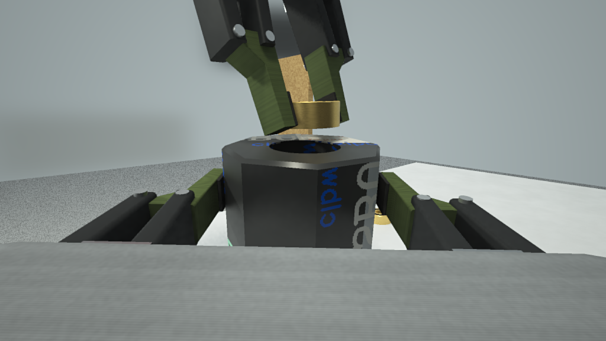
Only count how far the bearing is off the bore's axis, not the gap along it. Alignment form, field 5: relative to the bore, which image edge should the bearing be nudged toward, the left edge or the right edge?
Left edge
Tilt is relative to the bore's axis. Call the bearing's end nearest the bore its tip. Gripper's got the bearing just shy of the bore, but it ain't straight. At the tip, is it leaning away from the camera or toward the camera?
Toward
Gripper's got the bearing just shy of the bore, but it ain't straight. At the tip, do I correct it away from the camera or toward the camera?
Away
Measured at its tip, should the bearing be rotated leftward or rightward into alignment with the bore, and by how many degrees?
Leftward, 2°
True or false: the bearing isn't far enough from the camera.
False
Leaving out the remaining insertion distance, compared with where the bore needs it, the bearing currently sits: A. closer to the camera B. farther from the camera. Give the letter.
B
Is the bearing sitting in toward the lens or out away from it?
out
